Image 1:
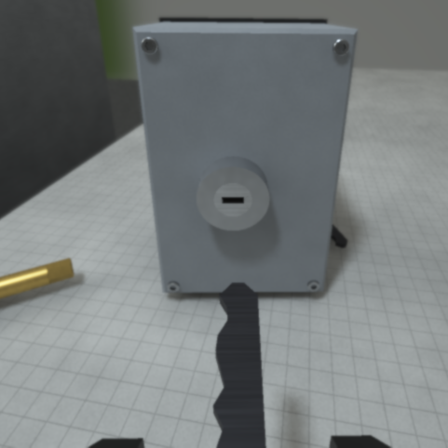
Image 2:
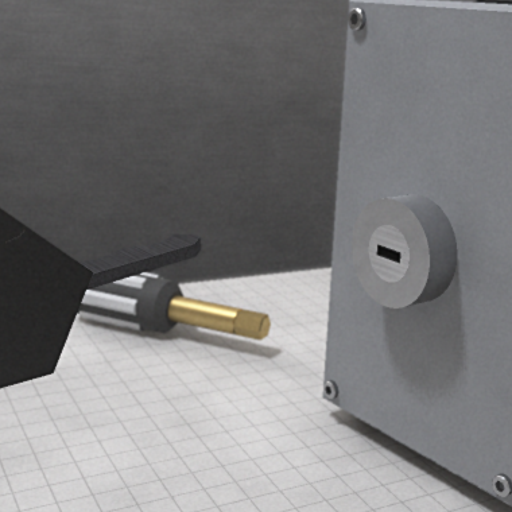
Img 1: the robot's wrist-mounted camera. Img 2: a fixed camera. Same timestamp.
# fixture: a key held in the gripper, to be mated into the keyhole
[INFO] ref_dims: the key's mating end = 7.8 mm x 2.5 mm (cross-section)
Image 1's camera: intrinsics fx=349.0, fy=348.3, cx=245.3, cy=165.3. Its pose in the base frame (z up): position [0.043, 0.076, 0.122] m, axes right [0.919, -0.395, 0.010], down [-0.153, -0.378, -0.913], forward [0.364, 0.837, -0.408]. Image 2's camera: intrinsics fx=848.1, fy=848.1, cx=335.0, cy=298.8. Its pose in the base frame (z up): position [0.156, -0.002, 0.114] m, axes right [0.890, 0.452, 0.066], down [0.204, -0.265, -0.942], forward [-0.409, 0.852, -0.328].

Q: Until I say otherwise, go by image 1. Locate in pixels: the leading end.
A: (238,286)

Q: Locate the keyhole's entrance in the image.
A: (233,200)

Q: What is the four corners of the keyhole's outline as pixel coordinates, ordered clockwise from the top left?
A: (221,196), (244,196), (244,203), (221,203)

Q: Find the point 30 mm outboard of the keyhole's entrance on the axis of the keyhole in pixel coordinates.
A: (231,253)

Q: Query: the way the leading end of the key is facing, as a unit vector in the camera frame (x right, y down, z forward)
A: [-0.02, -0.52, 0.85]

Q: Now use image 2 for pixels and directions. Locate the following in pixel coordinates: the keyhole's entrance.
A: (388,253)

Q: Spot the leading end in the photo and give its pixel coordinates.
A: (197,241)

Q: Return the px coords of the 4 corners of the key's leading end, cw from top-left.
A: (193,233), (200,236), (201,249), (195,246)

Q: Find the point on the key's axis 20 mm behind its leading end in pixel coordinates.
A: (101,269)

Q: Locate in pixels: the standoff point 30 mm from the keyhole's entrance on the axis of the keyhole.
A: (289,272)

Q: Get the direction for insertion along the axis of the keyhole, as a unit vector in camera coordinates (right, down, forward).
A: [0.75, -0.17, 0.64]

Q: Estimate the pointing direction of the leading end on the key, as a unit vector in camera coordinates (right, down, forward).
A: [0.76, -0.29, 0.59]

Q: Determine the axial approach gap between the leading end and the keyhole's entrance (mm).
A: 54.2 mm

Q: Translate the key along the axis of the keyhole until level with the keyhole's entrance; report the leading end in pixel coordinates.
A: (398,212)

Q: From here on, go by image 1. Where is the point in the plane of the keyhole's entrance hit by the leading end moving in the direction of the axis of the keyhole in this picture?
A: (238,173)

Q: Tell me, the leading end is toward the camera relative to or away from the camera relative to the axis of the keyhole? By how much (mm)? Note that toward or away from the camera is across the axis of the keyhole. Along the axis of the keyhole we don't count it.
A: toward, 10.6 mm

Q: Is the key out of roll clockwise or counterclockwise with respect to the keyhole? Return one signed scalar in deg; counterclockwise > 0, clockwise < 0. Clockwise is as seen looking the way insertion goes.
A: 0

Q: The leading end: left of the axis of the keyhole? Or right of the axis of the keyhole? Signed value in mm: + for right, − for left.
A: 1.7

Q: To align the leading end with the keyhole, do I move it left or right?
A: left

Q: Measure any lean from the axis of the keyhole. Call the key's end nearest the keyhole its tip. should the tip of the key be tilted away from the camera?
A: yes

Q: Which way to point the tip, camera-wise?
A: Away from the camera.
